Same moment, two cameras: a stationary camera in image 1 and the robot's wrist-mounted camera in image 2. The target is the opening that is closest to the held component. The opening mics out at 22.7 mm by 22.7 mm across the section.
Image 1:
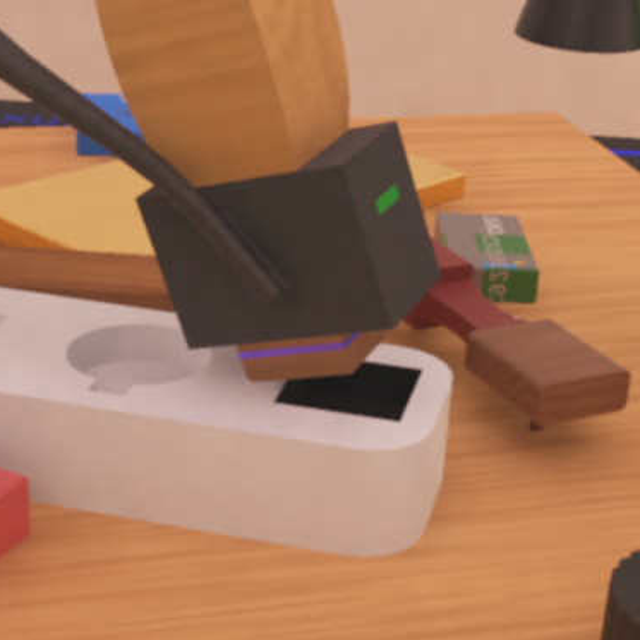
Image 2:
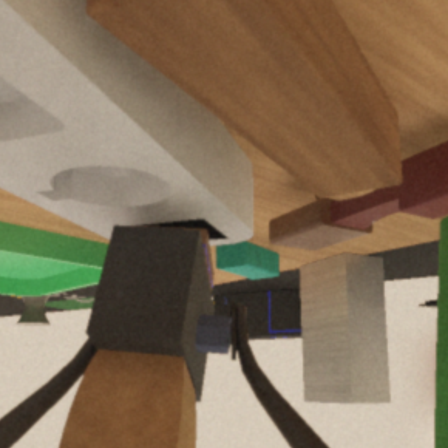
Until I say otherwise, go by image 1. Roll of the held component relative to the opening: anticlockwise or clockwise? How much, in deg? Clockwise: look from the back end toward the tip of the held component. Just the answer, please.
13° clockwise
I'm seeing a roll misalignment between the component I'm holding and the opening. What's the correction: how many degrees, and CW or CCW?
13° CCW
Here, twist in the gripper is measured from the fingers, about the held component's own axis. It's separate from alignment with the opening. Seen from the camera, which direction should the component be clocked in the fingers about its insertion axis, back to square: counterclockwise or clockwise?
clockwise
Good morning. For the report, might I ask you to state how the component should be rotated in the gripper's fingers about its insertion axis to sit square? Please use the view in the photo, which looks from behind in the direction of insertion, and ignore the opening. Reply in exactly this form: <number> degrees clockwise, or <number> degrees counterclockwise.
5 degrees clockwise
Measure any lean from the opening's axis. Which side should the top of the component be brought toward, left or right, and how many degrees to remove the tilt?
Right, 20°
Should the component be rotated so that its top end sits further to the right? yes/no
yes
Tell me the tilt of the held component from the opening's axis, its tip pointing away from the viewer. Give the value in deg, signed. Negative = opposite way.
-3
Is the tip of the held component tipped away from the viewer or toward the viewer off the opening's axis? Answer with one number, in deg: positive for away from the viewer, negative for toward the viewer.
-3
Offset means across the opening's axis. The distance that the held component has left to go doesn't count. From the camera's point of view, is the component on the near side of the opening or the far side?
The far side.
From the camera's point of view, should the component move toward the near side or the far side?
Toward the near side.
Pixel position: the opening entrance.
(350, 385)
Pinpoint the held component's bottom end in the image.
(326, 352)
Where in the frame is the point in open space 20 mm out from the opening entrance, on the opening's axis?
(357, 282)
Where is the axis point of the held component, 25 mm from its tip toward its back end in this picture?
(284, 223)
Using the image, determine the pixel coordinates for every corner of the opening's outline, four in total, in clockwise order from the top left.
(304, 351), (423, 369), (400, 422), (273, 402)
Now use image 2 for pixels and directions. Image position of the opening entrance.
(180, 232)
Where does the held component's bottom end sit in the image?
(174, 248)
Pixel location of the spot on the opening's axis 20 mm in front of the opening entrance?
(179, 301)
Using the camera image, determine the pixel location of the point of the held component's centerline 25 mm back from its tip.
(158, 329)
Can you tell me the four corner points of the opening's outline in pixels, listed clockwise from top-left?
(126, 226), (203, 218), (229, 238), (161, 244)
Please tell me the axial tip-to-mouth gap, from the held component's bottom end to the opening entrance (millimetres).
6
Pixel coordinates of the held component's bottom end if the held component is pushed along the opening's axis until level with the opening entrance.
(174, 228)
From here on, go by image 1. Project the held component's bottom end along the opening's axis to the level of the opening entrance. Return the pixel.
(324, 381)
